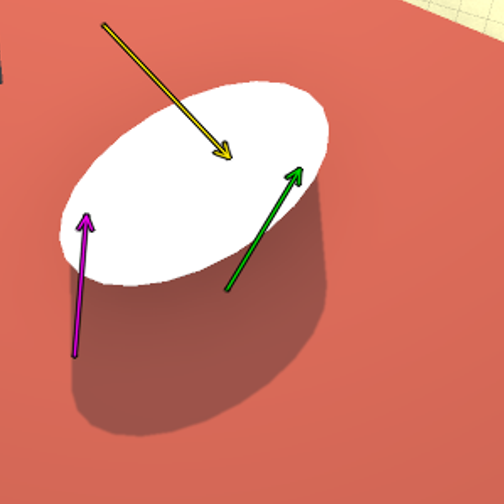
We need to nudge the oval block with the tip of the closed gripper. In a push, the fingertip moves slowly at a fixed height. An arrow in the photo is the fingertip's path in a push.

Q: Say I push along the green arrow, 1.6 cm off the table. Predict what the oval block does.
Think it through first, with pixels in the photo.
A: The push goes from [227, 289] to [299, 169].
In the photo, it goes mostly up.
The center of mass is at [193, 187].
The push's line passes right of the center of mass.
Pushing up, right of the center of mass, turns it counterclockwise.
Answer: It slides, and turns counterclockwise by about 20° (seen from above).
